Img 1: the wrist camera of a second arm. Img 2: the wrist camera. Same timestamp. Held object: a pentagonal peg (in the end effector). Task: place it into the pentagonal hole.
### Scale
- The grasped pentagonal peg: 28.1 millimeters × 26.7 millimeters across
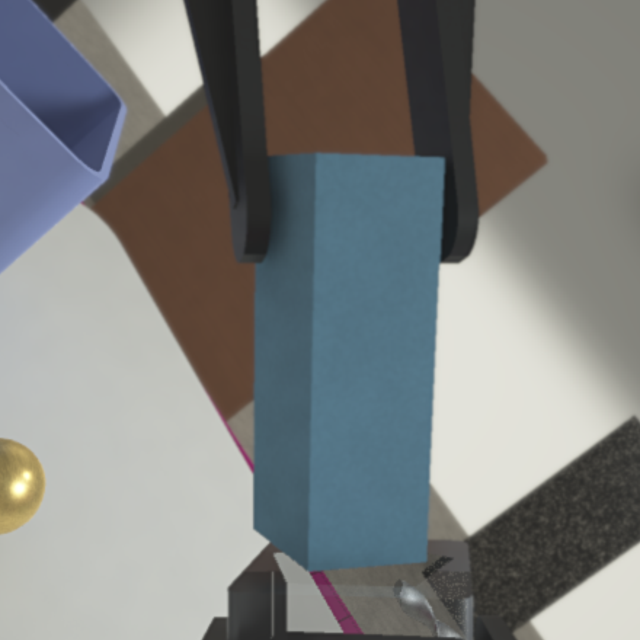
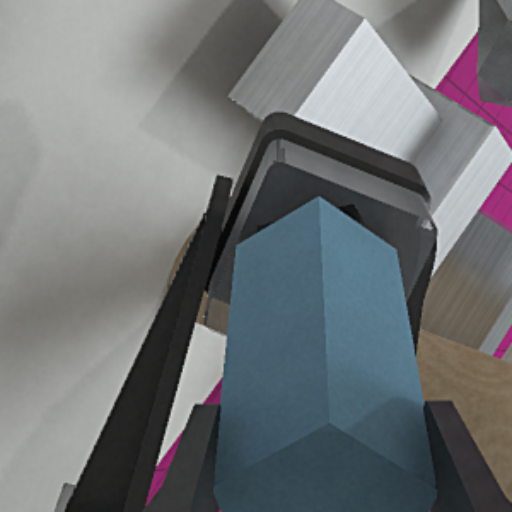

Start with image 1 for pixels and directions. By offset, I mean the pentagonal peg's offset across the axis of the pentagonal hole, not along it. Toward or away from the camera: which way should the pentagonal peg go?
Toward the camera
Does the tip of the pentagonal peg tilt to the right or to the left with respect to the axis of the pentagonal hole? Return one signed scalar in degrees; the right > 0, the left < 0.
-2
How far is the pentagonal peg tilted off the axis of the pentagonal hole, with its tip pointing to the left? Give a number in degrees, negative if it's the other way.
2
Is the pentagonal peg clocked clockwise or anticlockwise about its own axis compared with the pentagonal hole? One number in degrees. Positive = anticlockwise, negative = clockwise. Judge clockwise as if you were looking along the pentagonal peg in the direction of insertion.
21
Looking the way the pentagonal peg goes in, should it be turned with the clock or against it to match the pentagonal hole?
With it
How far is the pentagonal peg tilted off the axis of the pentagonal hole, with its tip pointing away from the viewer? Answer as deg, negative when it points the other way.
10
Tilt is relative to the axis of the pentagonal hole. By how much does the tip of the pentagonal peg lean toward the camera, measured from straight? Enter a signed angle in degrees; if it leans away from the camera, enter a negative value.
-10°
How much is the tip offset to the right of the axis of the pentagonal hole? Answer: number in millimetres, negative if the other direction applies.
-1.8
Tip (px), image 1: (347, 534)
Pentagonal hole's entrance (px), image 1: (359, 563)
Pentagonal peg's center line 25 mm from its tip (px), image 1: (352, 375)
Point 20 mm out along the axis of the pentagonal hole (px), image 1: (358, 431)
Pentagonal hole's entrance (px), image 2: (320, 276)
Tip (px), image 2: (315, 270)
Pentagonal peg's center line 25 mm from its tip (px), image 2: (318, 358)
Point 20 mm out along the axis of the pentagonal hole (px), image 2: (325, 324)
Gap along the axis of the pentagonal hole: 3.9 mm
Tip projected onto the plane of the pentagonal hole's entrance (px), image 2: (314, 261)
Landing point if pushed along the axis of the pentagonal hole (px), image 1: (347, 559)
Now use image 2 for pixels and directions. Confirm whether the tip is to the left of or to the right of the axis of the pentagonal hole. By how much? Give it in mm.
0.7 mm left
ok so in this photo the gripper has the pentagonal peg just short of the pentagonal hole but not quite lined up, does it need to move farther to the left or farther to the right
farther to the right
